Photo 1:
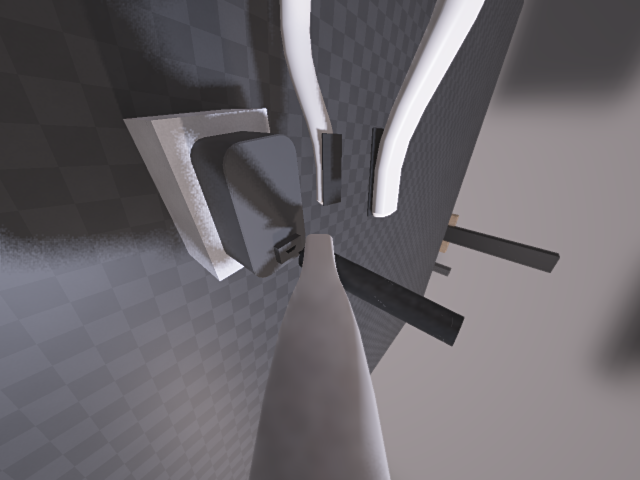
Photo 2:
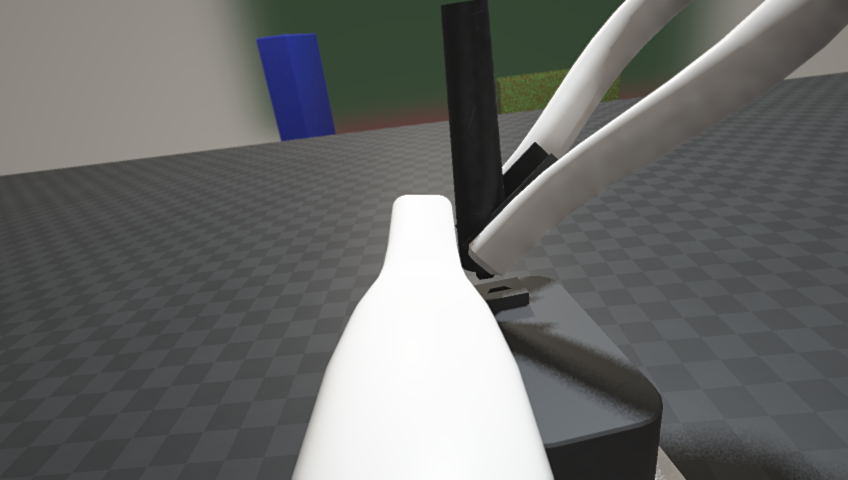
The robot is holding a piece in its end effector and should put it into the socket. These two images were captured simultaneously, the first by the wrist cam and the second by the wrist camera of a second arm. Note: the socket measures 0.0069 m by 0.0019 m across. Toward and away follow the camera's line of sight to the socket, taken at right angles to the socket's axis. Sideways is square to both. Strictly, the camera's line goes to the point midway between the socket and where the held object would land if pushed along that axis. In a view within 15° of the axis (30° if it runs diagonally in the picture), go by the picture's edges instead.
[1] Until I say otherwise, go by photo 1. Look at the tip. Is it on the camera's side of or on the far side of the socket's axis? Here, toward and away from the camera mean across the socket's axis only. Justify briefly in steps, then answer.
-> Photo 1: tip at [300, 251], socket at [291, 249]
Photo 2: tip at [485, 278], socket at [498, 289]
Let g be the gap along the axis, d the offset away from photo 1's camera, and s the offset downward in photo 1
s ≈ -1.4 mm
In photo 1 it looks 4.7 mm out along the axis: 0.76 g + 0.65 d + 0.01 s = 4.7
In photo 2 it looks -3.3 mm across the axis (right is positive): -0.84 d + 0.54 s = -3.3
Solving: g = 3.6 mm, d = 3.0 mm
Answer: Far side
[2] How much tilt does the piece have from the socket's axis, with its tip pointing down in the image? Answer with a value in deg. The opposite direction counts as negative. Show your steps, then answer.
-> Tip at [300, 251]
50 mm back along its center line: [394, 299]
If it were straight, that would be at [394, 299]
The difference has a component of 0.0 px up in the image
At about 2.67 px/mm, that's 0.0 / 2.67 = 0.0 mm
Its tail end leans asin(0.0 / 50) = 0° that way
Answer: 0
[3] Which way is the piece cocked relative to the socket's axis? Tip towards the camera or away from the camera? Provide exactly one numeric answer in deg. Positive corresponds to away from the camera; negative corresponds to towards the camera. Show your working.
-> If it were straight, the piece would be seen about 52° from end-on
It's seen about 52° from end-on
Its tail end leans 52 - 52 = 0°
Answer: 0
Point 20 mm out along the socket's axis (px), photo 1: [321, 265]
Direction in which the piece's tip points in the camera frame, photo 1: [-0.75, -0.33, 0.57]
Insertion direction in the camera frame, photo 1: [-0.75, -0.33, 0.57]
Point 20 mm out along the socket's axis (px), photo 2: [494, 225]
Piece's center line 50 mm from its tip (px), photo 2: [471, 100]
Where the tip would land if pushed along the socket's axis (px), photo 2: [486, 288]
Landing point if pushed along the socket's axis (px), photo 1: [296, 249]
